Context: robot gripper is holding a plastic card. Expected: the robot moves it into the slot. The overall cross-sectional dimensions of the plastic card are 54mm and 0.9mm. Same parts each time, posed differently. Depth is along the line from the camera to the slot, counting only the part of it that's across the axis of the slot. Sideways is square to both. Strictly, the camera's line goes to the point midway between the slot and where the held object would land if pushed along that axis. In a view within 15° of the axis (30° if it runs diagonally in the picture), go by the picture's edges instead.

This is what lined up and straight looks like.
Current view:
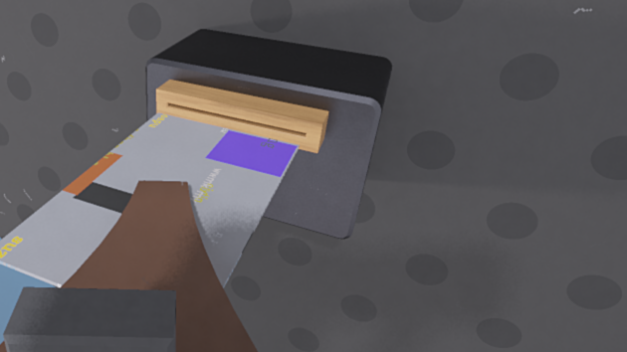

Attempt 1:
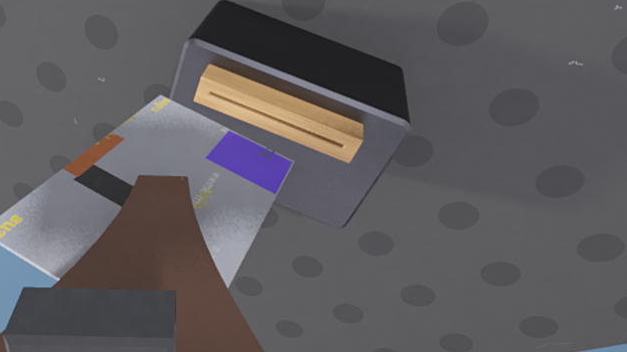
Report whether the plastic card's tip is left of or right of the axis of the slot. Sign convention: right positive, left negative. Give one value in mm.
-16.4
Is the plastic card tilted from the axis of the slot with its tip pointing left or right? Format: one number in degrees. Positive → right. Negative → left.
9
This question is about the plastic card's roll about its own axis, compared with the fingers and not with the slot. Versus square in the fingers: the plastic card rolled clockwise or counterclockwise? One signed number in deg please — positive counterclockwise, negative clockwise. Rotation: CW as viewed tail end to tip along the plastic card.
-15
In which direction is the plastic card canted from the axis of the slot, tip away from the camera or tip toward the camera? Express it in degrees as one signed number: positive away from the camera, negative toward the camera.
4
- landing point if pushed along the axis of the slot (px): (235, 105)
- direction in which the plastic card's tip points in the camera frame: [0.40, -0.42, 0.81]

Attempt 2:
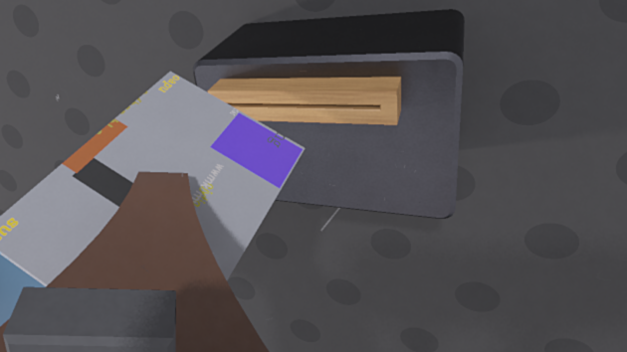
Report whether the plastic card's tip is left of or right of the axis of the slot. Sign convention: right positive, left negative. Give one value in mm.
-15.6
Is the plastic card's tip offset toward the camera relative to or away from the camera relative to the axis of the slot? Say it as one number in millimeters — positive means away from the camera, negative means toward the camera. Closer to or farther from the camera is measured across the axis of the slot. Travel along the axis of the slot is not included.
10.8
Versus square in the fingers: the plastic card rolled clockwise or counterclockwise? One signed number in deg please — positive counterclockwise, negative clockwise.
-19
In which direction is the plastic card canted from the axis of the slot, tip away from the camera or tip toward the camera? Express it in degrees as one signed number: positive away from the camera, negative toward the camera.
-7
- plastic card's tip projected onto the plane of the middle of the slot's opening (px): (243, 100)
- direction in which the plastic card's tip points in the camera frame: [0.48, -0.54, 0.69]

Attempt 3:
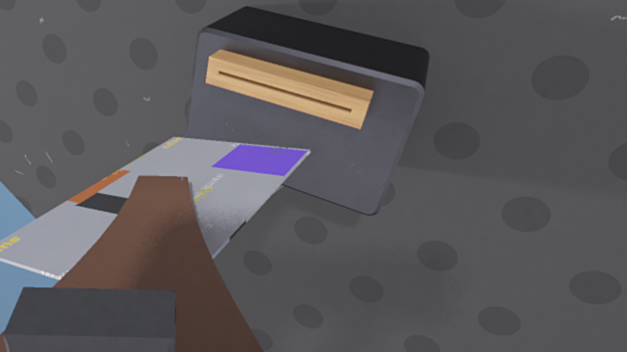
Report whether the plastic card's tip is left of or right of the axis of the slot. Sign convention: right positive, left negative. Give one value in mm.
-7.0
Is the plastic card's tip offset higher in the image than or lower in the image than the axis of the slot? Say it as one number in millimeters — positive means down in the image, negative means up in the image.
10.9
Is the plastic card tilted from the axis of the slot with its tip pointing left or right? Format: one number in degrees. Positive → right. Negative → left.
5
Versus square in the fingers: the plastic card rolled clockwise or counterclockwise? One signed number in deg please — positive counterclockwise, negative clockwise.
12
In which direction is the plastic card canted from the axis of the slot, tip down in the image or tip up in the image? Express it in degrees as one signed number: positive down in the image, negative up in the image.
4
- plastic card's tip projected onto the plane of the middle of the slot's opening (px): (263, 113)
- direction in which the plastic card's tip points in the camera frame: [0.50, -0.33, 0.80]

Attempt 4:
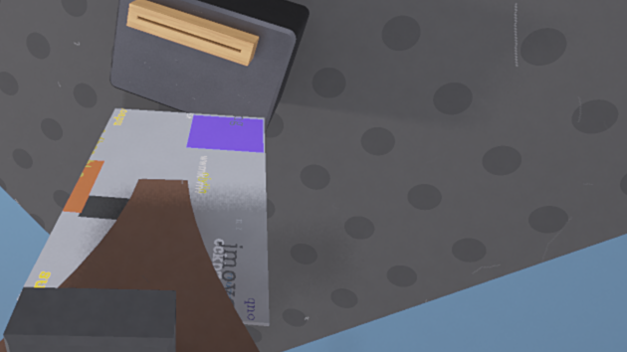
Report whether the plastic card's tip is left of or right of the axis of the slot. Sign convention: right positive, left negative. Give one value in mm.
25.2
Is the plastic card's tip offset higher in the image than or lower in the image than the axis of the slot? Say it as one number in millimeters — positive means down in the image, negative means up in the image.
7.1
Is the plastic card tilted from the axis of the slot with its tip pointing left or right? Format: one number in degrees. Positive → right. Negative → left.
-13
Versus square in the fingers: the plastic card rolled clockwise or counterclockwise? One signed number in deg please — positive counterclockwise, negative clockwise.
1
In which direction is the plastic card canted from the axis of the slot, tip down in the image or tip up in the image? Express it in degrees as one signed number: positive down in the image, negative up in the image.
-3
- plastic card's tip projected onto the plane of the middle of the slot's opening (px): (237, 53)
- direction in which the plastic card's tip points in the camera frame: [0.10, -0.53, 0.84]

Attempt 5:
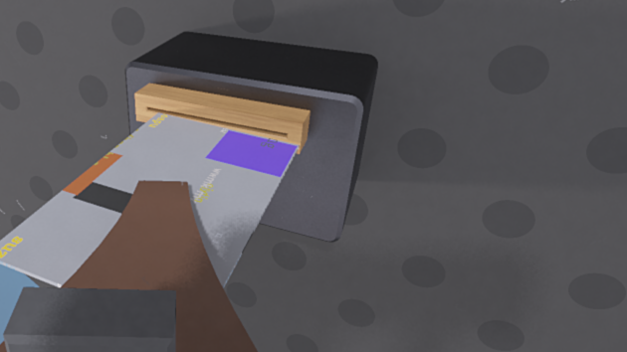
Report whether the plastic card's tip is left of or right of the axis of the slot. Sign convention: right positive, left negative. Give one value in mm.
4.9
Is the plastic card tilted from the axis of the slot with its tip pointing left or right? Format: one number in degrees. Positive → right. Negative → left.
0
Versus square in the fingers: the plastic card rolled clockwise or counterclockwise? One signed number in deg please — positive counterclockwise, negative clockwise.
0
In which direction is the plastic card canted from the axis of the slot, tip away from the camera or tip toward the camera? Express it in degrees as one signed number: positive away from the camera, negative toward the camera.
0
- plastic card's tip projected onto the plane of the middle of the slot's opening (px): (226, 127)
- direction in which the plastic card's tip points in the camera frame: [0.40, -0.42, 0.81]

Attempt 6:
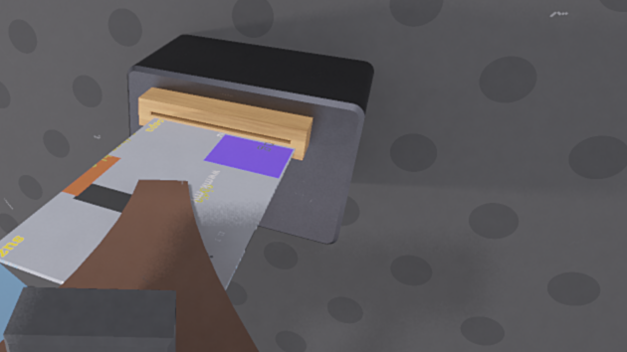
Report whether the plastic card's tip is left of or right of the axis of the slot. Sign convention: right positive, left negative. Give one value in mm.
2.5
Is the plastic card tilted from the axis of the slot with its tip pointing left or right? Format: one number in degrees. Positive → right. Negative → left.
2
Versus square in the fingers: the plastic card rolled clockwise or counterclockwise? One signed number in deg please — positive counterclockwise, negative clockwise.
0
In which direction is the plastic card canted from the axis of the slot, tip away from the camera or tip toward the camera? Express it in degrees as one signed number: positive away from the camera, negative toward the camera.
2
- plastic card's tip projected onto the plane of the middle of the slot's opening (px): (224, 129)
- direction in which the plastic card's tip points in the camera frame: [0.37, -0.40, 0.84]

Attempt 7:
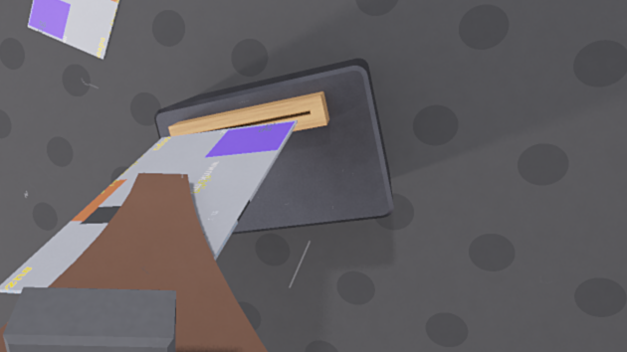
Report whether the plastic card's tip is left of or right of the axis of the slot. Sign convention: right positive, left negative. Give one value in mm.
-0.7
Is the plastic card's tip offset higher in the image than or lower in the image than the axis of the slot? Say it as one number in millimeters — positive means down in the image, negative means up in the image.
-2.8
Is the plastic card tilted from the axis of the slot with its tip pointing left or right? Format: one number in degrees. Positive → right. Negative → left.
5
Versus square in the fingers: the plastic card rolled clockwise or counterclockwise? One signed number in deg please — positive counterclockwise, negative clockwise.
21
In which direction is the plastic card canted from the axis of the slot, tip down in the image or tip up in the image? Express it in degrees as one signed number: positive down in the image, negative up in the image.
-14
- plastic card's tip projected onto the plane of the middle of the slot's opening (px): (241, 119)
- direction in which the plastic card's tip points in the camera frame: [0.40, -0.42, 0.81]
